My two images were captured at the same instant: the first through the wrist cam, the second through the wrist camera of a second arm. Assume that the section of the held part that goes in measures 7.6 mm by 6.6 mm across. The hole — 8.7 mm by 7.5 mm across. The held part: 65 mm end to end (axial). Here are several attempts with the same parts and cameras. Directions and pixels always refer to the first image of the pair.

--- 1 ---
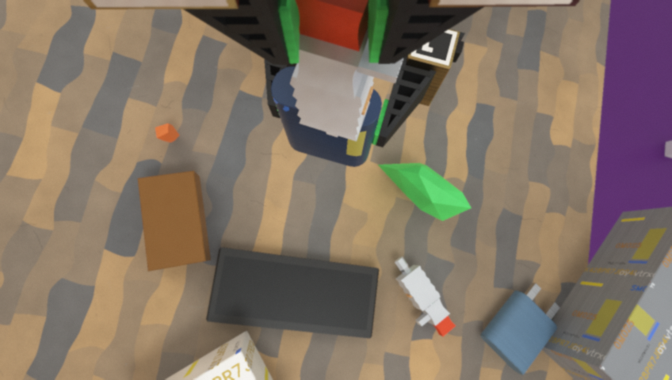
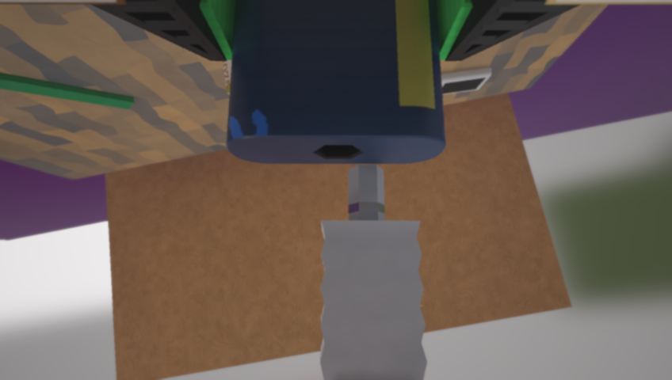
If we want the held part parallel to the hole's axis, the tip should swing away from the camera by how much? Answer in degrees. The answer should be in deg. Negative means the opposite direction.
0

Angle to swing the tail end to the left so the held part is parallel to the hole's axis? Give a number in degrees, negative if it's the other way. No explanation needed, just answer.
0

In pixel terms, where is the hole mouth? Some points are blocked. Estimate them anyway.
(327, 96)

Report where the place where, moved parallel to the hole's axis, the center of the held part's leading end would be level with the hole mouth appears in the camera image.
(334, 127)

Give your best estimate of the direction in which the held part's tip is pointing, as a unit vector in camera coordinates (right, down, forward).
[0.00, 0.22, 0.98]

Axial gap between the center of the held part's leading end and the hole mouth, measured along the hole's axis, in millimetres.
0.1 mm

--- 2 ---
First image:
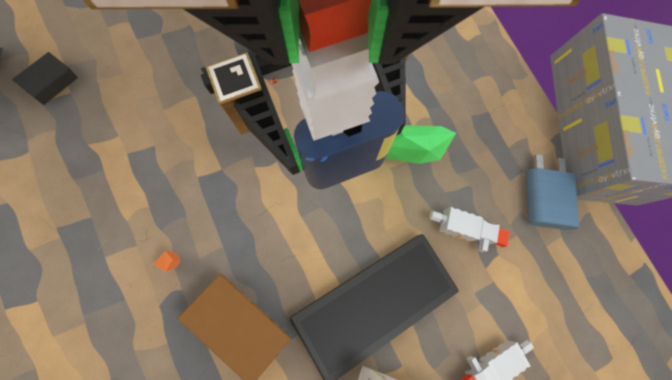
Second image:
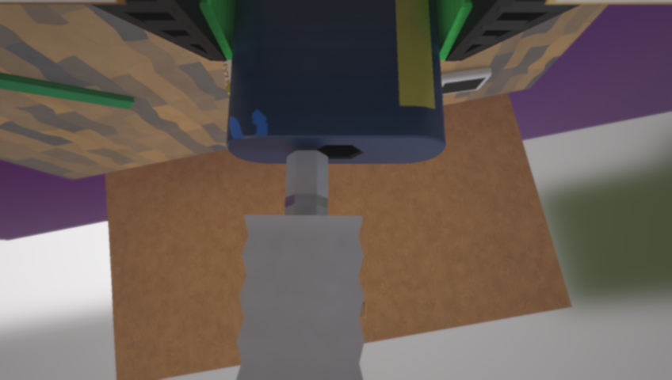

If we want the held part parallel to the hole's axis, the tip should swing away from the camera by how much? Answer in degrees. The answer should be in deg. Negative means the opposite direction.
0

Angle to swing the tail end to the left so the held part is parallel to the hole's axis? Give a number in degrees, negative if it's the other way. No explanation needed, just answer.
0

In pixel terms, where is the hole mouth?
(350, 123)

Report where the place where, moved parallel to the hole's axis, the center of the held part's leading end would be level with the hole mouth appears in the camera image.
(334, 126)

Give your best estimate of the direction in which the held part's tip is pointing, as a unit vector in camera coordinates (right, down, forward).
[0.00, 0.21, 0.98]

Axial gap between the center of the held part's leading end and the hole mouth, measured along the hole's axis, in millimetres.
1.0 mm

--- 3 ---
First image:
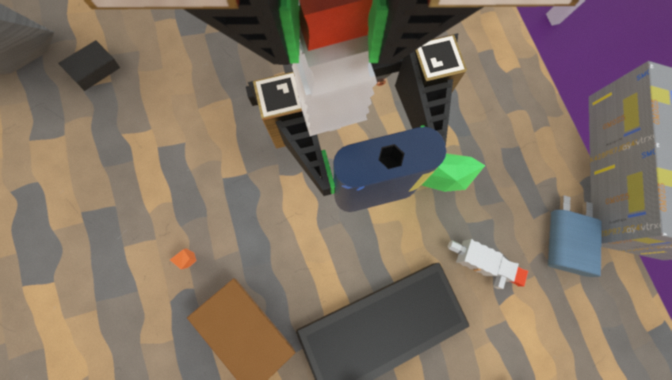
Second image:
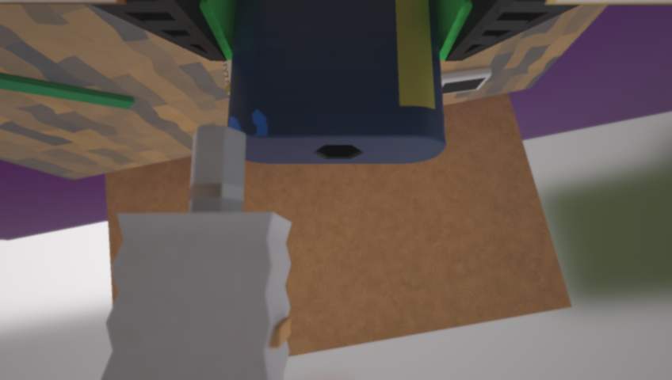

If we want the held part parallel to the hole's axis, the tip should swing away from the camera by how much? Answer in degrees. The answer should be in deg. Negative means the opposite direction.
-2

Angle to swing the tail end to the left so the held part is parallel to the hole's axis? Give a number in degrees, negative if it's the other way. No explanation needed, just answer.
1

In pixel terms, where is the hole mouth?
(391, 156)

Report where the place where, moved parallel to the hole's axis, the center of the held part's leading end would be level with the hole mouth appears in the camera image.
(332, 124)

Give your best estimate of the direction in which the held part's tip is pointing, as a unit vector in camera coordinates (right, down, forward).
[-0.01, 0.18, 0.98]

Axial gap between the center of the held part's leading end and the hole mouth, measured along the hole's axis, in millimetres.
2.7 mm

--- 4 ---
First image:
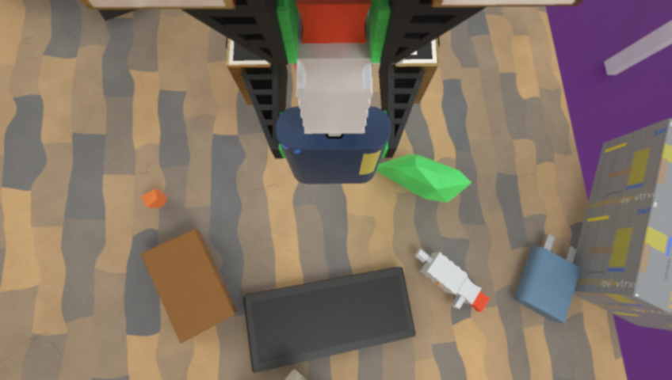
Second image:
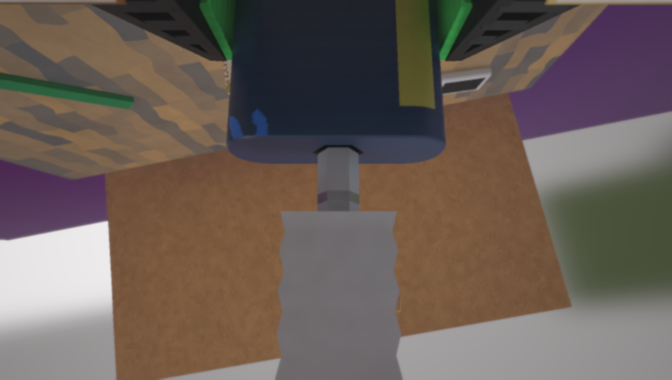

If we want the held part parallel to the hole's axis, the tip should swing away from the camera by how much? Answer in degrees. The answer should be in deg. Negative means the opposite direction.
0

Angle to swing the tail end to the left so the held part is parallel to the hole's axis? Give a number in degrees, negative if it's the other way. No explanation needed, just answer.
0

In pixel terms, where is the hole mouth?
(334, 127)

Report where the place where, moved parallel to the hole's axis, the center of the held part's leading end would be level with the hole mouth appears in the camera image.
(334, 127)

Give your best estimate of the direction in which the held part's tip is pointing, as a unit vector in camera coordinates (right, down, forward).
[0.00, 0.22, 0.98]

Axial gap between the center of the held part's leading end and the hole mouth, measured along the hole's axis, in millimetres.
0.1 mm

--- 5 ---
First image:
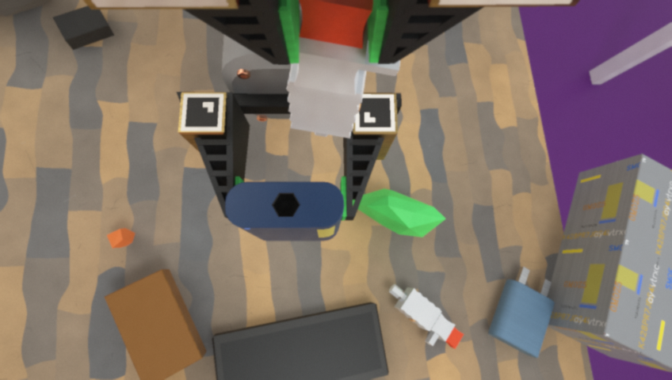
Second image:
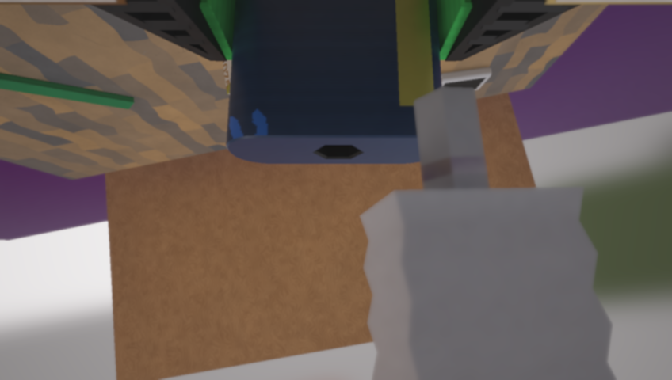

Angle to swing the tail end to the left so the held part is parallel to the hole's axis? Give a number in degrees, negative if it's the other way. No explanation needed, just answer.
3

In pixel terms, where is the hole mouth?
(285, 204)

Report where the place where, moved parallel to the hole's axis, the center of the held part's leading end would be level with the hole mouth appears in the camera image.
(322, 130)

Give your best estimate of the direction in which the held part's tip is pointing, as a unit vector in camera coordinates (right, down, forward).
[-0.08, 0.22, 0.97]

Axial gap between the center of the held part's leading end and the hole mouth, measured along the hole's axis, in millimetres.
2.5 mm
